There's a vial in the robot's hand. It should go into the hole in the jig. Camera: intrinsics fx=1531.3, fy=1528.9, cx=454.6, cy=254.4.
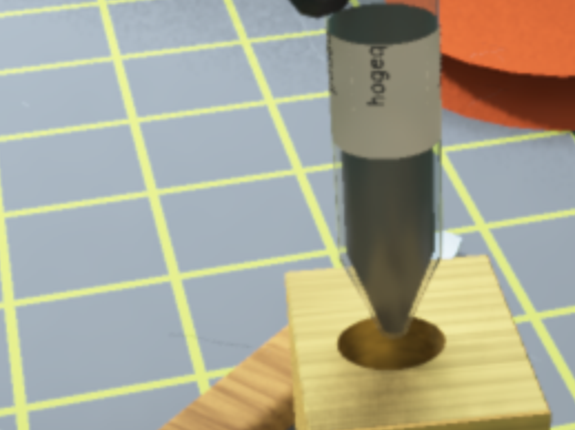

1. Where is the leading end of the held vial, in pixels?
(393, 331)
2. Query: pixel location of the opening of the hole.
(391, 341)
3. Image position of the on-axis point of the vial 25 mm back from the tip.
(388, 194)
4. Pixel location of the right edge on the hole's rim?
(445, 339)
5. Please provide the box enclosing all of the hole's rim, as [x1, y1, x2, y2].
[336, 314, 445, 370]
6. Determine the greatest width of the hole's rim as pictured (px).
109
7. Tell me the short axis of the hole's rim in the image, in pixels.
55
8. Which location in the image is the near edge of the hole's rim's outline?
(392, 370)
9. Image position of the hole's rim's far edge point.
(390, 314)
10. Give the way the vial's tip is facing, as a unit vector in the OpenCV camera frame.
[0.01, 0.86, 0.50]
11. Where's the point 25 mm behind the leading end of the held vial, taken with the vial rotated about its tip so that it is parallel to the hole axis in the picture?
(388, 191)
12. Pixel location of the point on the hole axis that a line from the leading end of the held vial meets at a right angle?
(391, 335)
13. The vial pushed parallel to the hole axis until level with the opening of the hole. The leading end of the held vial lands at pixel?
(393, 338)
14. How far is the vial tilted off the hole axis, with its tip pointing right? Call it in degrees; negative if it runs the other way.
0
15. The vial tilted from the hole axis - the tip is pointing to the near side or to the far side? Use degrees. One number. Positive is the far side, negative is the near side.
+3
